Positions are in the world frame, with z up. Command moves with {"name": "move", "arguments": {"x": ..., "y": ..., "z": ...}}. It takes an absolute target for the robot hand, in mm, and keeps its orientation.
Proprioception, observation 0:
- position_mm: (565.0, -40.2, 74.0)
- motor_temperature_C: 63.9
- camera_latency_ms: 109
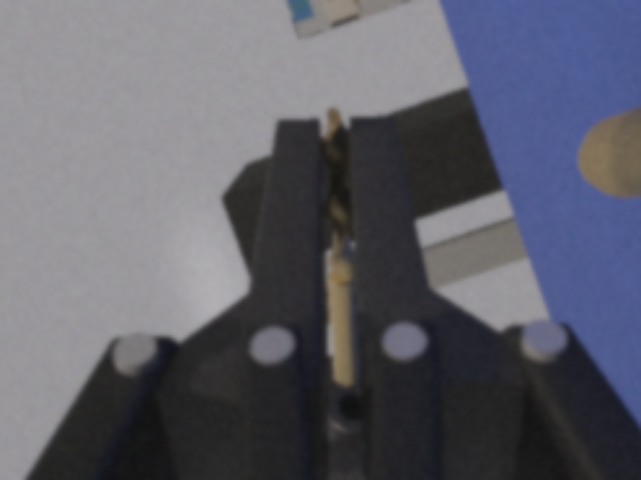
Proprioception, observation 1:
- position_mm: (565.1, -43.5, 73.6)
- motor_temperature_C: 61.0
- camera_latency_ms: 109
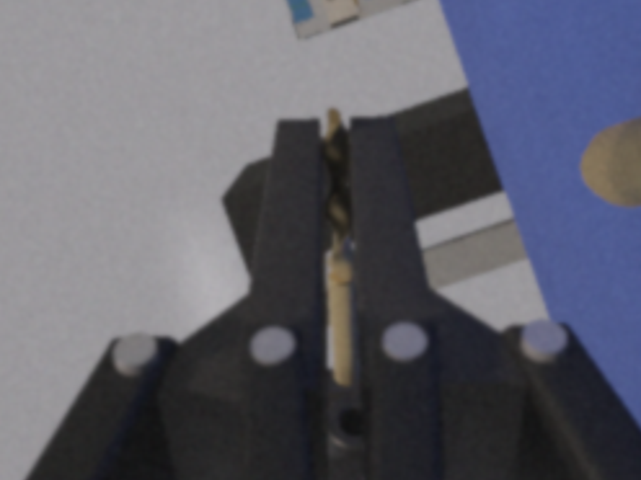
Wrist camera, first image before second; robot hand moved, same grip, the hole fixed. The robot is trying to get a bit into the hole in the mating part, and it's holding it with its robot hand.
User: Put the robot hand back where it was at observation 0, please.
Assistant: {"name": "move", "arguments": {"x": 565.0, "y": -40.2, "z": 74.0}}
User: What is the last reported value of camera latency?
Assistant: 109 ms
